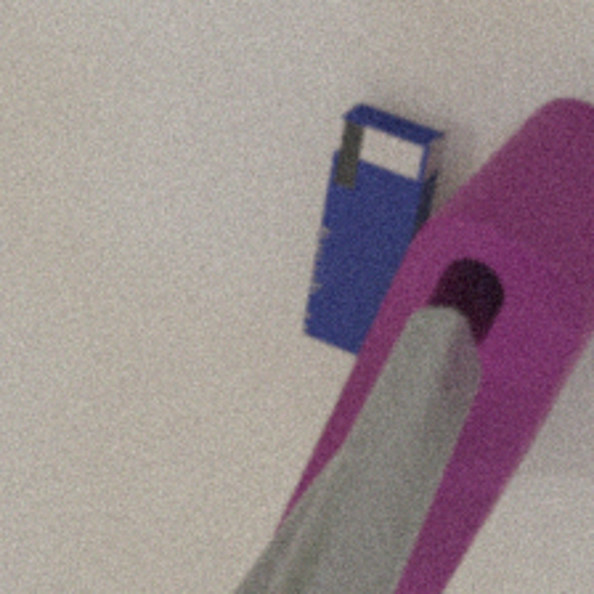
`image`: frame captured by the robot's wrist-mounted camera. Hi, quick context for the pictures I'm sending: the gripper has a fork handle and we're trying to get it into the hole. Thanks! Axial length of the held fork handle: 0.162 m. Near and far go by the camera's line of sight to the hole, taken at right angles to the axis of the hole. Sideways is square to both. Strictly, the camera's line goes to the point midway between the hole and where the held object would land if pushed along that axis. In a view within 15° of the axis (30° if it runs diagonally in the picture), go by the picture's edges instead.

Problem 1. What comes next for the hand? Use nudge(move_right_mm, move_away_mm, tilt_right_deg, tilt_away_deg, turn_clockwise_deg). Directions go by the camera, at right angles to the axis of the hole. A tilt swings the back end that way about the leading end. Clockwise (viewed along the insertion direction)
nudge(-1.3, 4.4, -9, -1, 38)
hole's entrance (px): (465, 303)
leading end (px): (452, 333)
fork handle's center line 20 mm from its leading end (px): (407, 431)
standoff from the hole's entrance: 12.7 mm
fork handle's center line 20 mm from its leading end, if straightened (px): (389, 414)
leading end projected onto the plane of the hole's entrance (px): (487, 290)
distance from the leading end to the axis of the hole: 4.6 mm
